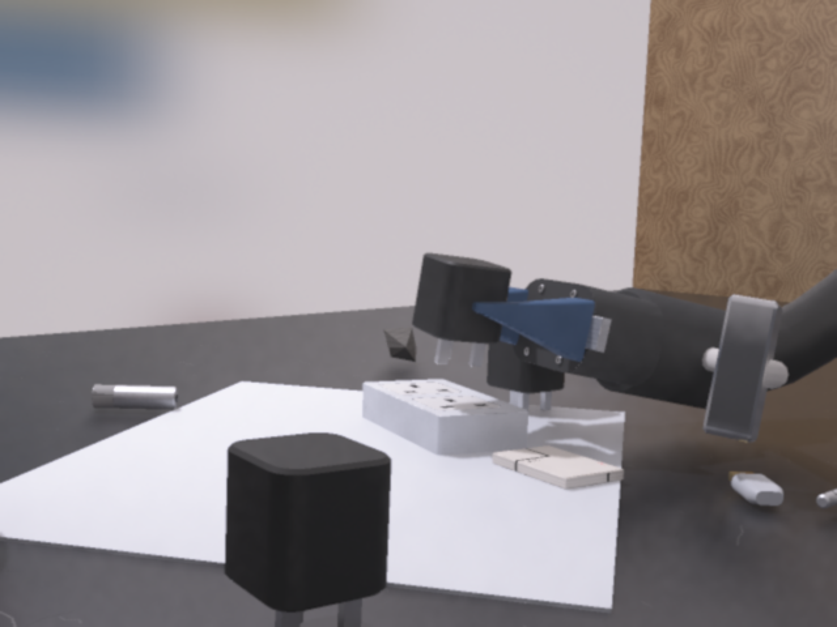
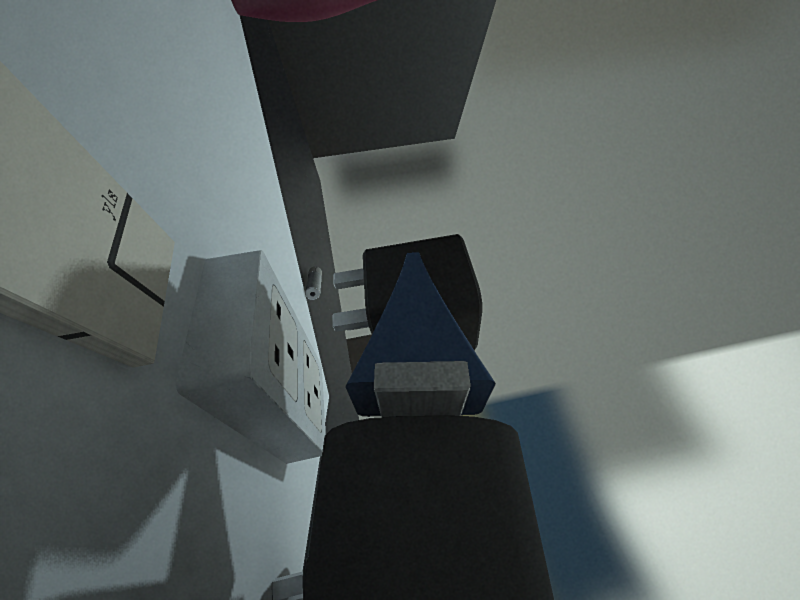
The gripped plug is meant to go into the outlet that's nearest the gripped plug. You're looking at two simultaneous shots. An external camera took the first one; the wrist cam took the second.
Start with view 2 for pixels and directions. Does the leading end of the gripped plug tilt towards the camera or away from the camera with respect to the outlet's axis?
Away

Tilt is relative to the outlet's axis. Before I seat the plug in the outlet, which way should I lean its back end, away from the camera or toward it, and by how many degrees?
Away from the camera, by 7 degrees.

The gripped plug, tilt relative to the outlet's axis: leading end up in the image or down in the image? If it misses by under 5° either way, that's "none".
none
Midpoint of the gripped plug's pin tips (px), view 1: (450, 360)
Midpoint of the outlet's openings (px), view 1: (456, 402)
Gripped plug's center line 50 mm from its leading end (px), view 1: (465, 274)
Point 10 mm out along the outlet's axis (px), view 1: (457, 385)
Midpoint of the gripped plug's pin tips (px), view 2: (340, 313)
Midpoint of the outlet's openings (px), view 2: (285, 343)
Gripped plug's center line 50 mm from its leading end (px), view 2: (451, 295)
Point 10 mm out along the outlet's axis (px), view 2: (308, 339)
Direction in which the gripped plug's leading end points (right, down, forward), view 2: [-0.99, 0.16, 0.03]
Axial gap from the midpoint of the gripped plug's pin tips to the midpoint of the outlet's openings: 25.3 mm
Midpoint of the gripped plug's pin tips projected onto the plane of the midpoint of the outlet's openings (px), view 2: (282, 324)
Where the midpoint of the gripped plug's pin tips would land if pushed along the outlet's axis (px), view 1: (448, 404)
